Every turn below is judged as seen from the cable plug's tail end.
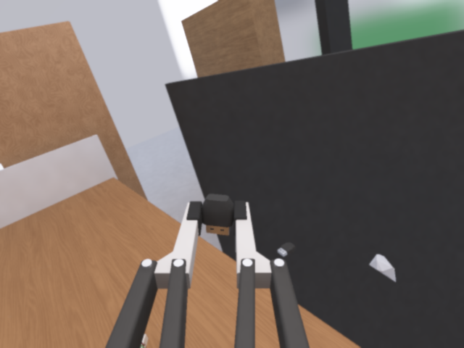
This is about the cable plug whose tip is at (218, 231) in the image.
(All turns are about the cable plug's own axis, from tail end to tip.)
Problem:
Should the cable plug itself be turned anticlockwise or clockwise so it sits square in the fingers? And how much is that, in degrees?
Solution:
Anticlockwise, 10°
